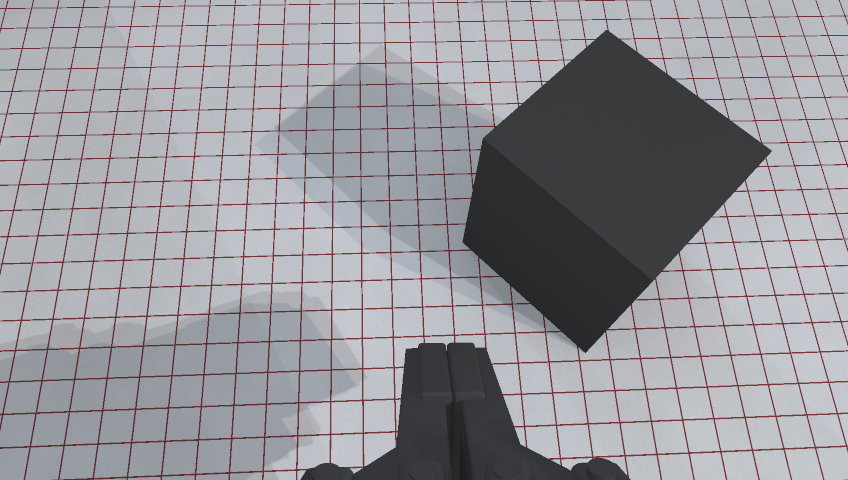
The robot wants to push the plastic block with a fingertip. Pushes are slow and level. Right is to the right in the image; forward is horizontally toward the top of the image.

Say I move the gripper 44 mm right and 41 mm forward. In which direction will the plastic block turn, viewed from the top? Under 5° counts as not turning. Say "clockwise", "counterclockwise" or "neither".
counterclockwise

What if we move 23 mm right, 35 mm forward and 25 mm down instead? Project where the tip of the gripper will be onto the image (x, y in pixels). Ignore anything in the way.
[520, 279]

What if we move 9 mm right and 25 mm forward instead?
[481, 283]

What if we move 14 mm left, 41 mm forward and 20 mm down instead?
[386, 253]

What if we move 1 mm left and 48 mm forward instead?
[438, 194]

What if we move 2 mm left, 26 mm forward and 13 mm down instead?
[433, 296]
